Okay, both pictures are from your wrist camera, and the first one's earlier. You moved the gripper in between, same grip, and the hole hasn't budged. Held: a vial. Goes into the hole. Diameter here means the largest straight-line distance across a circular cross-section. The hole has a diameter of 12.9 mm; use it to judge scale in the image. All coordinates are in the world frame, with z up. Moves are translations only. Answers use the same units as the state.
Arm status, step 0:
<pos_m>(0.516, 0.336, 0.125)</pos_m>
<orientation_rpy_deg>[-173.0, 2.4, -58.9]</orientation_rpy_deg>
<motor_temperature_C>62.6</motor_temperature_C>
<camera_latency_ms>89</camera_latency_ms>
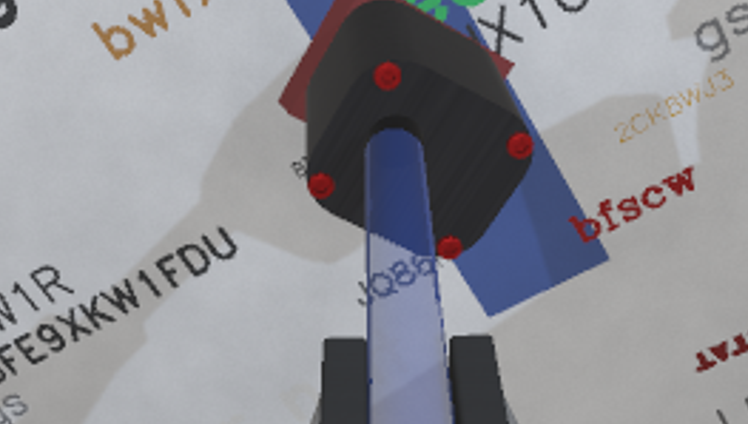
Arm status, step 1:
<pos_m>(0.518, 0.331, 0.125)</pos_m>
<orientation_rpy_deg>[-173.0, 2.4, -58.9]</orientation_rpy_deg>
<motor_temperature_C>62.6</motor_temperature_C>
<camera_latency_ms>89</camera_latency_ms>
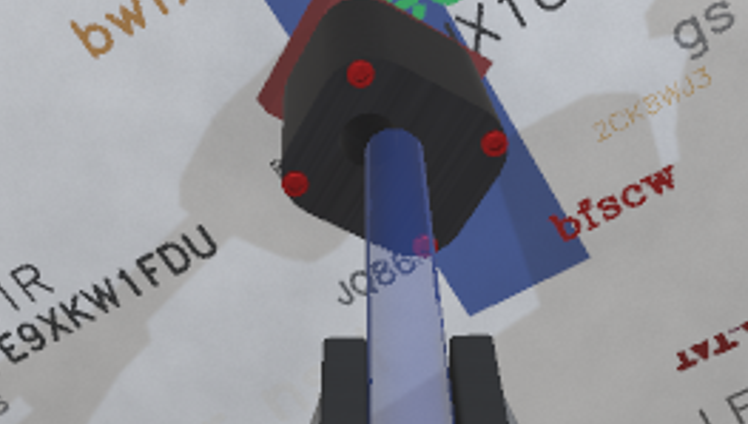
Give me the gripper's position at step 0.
(0.516, 0.336, 0.125)
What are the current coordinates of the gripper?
(0.518, 0.331, 0.125)
